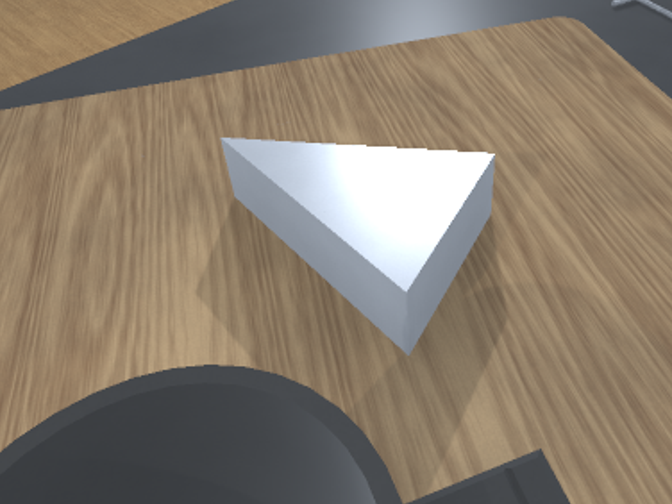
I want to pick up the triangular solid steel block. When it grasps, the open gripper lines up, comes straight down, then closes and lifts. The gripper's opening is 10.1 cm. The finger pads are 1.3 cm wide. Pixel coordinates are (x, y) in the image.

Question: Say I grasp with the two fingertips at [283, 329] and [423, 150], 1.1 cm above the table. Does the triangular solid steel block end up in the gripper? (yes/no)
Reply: yes
